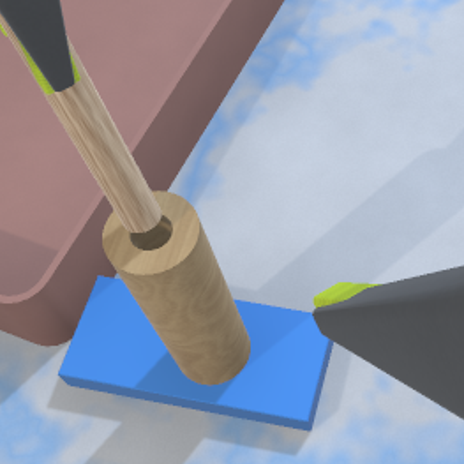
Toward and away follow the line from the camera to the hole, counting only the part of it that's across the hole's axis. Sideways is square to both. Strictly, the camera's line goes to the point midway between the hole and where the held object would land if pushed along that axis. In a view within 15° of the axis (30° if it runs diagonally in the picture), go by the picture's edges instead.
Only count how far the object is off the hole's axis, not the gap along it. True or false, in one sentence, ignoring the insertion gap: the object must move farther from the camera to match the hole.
False, it must not move farther from the camera.
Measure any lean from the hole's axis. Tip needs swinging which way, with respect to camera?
Away from the camera.
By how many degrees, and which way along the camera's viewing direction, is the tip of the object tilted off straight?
9° toward the camera
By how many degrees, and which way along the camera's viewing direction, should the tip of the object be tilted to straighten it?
9° away from the camera
